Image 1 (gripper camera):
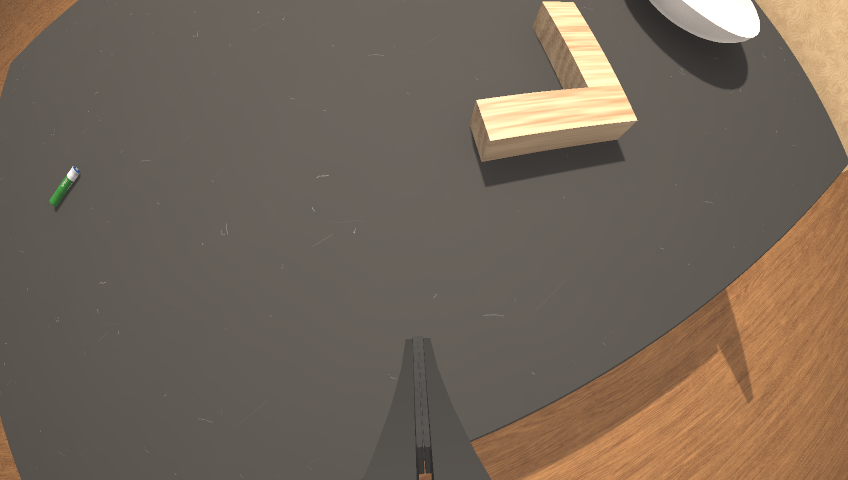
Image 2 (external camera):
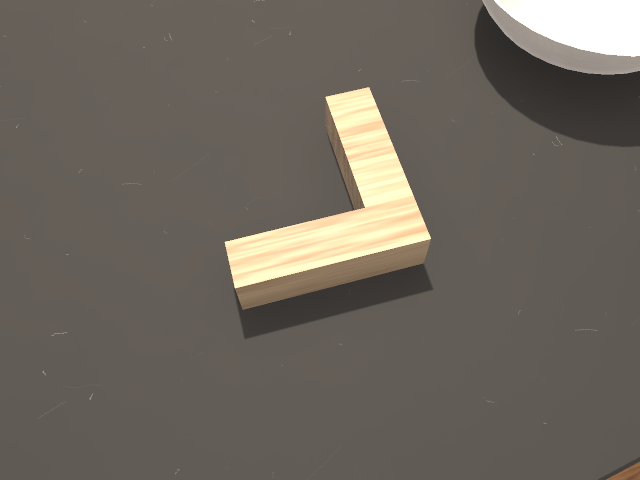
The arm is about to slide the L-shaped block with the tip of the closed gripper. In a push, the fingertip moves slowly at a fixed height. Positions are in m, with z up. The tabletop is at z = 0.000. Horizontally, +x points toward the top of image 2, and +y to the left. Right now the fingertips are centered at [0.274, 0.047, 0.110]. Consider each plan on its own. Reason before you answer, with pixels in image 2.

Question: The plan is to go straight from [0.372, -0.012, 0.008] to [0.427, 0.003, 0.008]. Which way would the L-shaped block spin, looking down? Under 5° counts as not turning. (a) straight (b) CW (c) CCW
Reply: Center of mass: [345, 210]
Path: [276, 326] to [255, 240]
Looking along the push, its line passes 0.057 m left of the center of mass.
Pushing on the left turns it clockwise.
Answer: b

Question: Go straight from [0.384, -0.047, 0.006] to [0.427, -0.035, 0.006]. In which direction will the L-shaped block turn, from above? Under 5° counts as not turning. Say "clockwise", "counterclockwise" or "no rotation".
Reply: Center of mass: [345, 210]
Path: [338, 309] to [317, 242]
Looking along the push, its line passes 0.021 m left of the center of mass.
Pushing on the left turns it clockwise.
Answer: clockwise

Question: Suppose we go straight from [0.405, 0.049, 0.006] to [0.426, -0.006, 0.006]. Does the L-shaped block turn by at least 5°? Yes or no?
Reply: Center of mass: [345, 210]
Path: [174, 276] to [270, 243]
The line of the push goes through the center of mass.
That leaves almost no lever to turn it.
Answer: No
